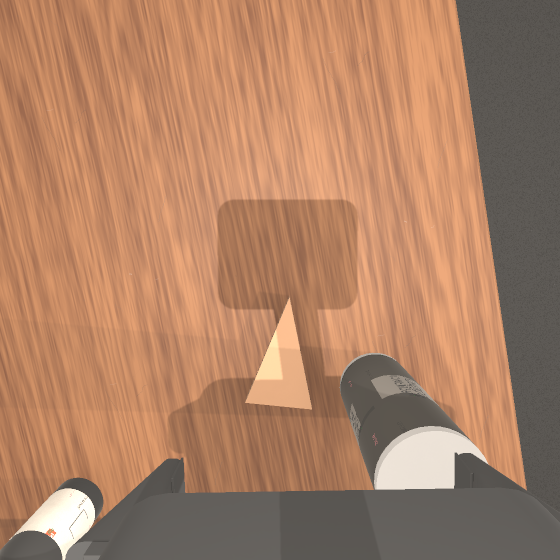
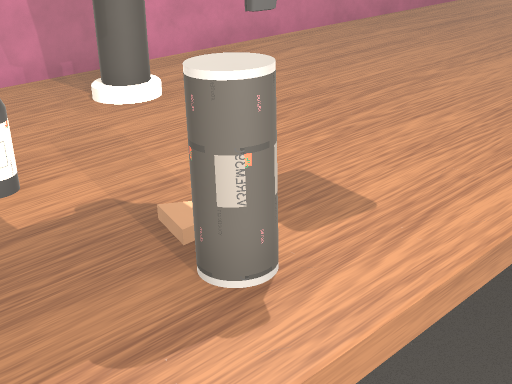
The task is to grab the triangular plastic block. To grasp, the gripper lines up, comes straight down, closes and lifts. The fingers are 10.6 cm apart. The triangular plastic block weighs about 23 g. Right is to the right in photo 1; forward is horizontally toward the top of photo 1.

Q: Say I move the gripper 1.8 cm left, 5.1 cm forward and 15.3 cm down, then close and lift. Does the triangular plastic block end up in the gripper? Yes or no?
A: Yes
